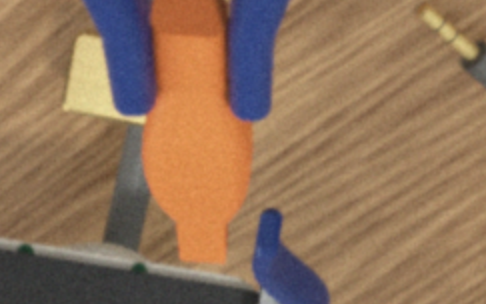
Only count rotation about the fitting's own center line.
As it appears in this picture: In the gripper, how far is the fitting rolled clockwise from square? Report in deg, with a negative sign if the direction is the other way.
3
